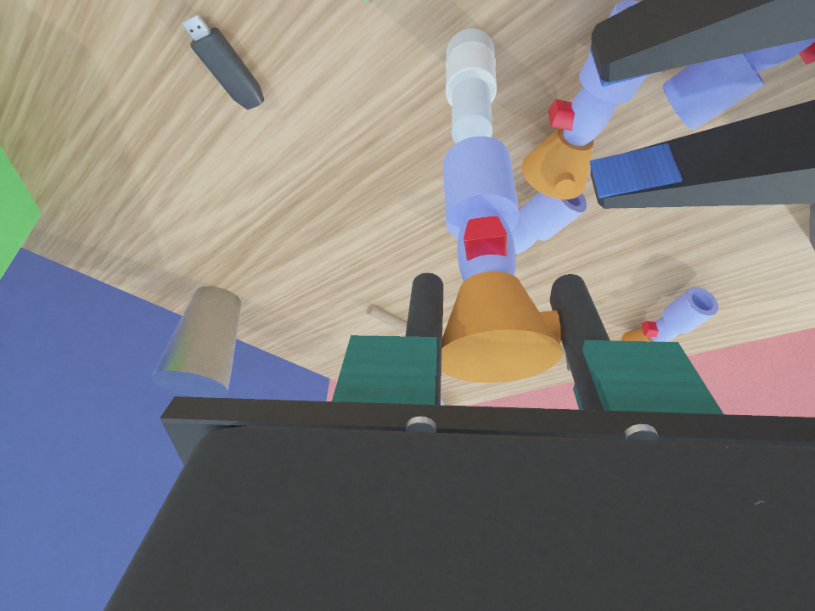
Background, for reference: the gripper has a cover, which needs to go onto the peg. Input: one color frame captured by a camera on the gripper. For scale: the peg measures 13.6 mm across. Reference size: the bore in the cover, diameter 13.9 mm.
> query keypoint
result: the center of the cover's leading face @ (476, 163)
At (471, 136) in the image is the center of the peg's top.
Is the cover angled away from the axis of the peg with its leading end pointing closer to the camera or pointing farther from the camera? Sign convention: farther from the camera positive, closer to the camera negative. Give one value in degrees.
-1
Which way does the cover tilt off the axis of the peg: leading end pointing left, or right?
Left
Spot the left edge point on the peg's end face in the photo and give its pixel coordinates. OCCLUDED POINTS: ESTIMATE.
(457, 137)
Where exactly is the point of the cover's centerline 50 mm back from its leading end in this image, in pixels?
(490, 294)
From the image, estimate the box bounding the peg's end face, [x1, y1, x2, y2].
[457, 124, 486, 148]
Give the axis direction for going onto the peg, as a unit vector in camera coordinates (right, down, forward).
[0.06, -0.85, 0.52]
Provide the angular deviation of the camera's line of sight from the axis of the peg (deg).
38°
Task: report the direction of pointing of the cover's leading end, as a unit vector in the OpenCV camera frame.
[0.00, -0.86, 0.51]
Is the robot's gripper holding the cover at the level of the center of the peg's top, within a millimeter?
No
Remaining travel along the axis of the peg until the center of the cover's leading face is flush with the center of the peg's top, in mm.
12.5 mm
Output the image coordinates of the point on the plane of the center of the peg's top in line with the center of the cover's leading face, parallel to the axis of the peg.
(475, 137)
